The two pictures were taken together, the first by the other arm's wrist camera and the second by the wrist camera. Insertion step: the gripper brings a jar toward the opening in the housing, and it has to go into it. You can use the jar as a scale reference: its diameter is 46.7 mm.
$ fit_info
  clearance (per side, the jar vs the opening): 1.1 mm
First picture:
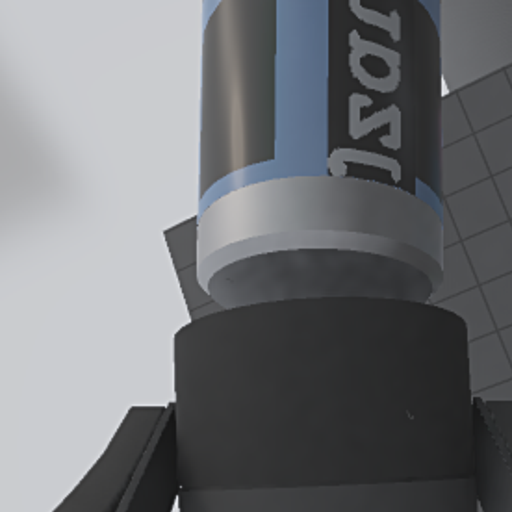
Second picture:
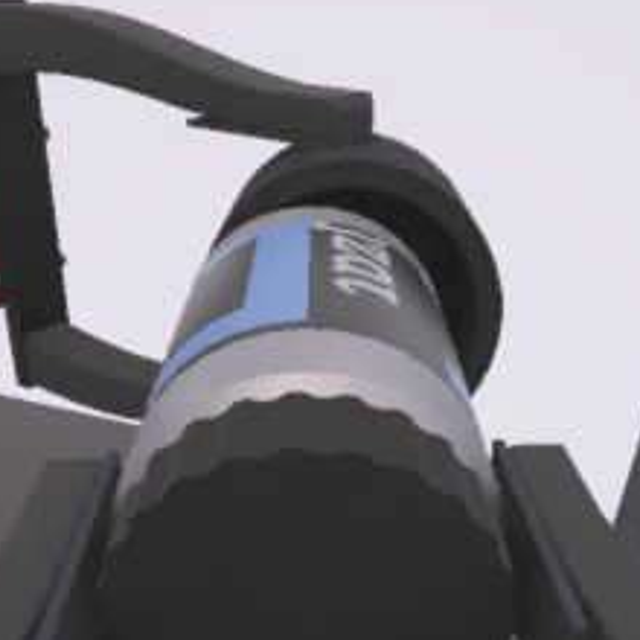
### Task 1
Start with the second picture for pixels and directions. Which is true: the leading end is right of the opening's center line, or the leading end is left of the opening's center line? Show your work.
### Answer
Leading end at (313, 334), opening at (350, 320)
Gap along the axis ≈ 7.5 mm
Pushed straight in, it lands at (314, 321)
Its miss has a component of 35.9 px left
Scale that way ≈ 5.25 px/mm
Offset = 35.9 / 5.25 = 6.8 mm
Answer: left
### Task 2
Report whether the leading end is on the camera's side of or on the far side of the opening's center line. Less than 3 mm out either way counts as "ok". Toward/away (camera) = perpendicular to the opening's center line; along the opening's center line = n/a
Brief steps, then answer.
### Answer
The second picture: leading end at (313, 334), opening at (350, 320)
The first picture: leading end at (320, 295), opening at (320, 341)
Let g be the gap along the axis, d the offset away from the second picture's camera, and s the offset to the right in the second picture
s ≈ -6.8 mm
In the second picture it looks 2.3 mm out along the axis: 0.31 g + 0.95 d + 0.06 s = 2.3
In the first picture it looks 8.9 mm out along the axis: 0.97 g - 0.23 s = 8.9
Solving: g = 7.6 mm, d = 0.4 mm
Answer: ok
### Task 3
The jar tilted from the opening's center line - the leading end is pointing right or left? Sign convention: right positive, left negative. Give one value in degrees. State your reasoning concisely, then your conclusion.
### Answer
Leading end at (313, 334)
50 mm back along its center line: (310, 473)
If it were straight, that would be at (302, 457)
The difference has a component of 9.0 px right
At about 7.42 px/mm, that's 9.0 / 7.42 = 1.2 mm
Its rear end leans asin(1.2 / 50) = 1° that way, so its leading end points left
Answer: -1
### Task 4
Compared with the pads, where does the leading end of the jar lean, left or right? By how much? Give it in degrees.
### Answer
right, 2°
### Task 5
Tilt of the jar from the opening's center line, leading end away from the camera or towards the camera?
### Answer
towards
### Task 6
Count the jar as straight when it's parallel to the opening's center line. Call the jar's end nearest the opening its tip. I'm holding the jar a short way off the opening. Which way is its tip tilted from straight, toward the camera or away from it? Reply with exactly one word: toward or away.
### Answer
toward
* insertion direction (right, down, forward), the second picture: [-0.01, -0.49, 0.87]
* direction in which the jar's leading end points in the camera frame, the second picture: [-0.03, -0.53, 0.85]
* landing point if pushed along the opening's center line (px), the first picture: (322, 333)
